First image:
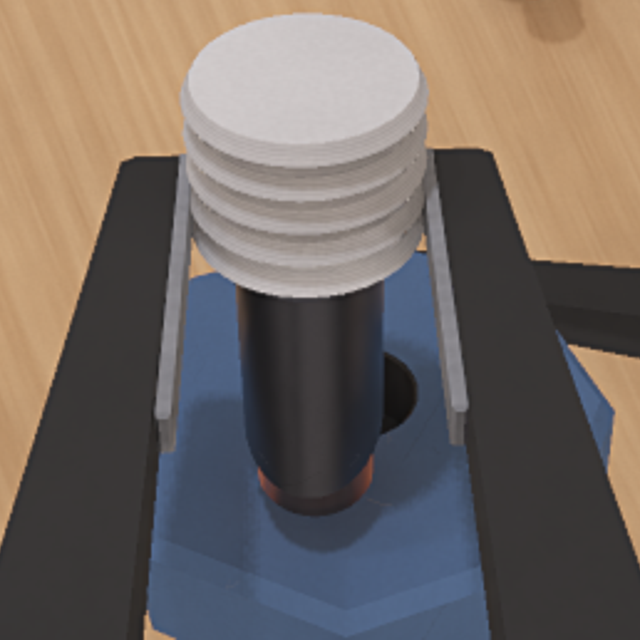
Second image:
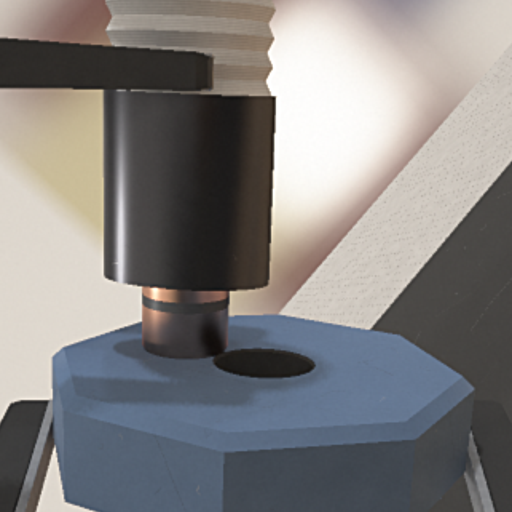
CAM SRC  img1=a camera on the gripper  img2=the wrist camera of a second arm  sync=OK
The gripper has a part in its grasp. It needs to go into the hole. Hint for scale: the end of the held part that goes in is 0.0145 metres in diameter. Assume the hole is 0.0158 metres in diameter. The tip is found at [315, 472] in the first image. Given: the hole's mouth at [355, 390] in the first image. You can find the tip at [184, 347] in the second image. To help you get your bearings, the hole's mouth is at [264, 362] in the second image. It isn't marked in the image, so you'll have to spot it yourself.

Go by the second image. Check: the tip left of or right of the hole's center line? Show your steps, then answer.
Tip at [184, 347], hole at [264, 362]
Gap along the axis ≈ 0.2 mm
Pushed straight in, it lands at [184, 348]
Its miss has a component of 79.5 px left
Scale that way ≈ 6.04 px/mm
Offset = 79.5 / 6.04 = 13.2 mm
Answer: left
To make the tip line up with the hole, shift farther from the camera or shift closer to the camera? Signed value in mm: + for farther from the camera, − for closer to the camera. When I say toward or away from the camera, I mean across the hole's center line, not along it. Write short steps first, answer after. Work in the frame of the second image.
The second image: tip at [184, 347], hole at [264, 362]
The first image: tip at [315, 472], hole at [355, 390]
Let g be the gap along the axis, d the offset away from the second image's camera, and s the offset to the right in the second image
s ≈ -13.2 mm
In the second image it looks 1.9 mm out along the axis: 0.96 g + 0.29 d + 0.01 s = 1.9
In the first image it looks -5.1 mm across the axis (right is positive): -0.99 d - 0.13 s = -5.1
Solving: g = 0.0 mm, d = 6.9 mm
Answer: -6.9
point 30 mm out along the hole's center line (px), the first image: [354, 217]
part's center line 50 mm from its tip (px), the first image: [306, 155]
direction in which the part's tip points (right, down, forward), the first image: [0.02, 0.84, 0.54]
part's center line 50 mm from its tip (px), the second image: [190, 35]
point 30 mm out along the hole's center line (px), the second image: [272, 175]
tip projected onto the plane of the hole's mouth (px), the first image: [315, 473]
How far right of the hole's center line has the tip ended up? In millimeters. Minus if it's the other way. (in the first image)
-5.4
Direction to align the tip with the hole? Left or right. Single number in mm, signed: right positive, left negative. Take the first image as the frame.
5.4
